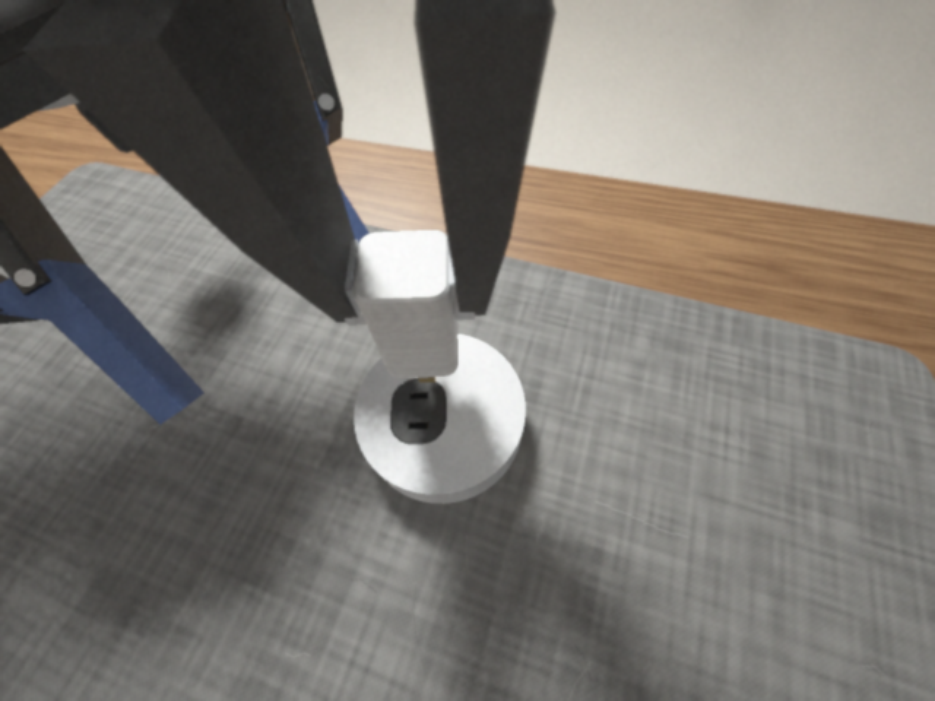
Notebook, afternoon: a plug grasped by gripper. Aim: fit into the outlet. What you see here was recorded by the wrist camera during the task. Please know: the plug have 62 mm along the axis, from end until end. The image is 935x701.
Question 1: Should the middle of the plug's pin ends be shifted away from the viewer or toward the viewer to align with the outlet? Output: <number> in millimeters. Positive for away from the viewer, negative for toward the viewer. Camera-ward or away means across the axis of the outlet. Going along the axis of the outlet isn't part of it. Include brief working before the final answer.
Tip at (428, 366), outlet at (418, 410)
Gap along the axis ≈ 10.9 mm
Pushed straight in, it lands at (431, 378)
Its miss has a component of 25.7 px away from the viewer
Scale that way ≈ 2.22 px/mm
Offset = 25.7 / 2.22 = 11.6 mm
=> -11.6
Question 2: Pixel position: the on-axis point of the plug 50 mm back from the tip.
(409, 290)
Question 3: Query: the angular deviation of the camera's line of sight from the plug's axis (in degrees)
28°
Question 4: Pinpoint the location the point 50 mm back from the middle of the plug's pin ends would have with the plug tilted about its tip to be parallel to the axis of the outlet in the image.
(407, 290)
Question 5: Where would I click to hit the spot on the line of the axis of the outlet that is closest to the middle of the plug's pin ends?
(414, 399)
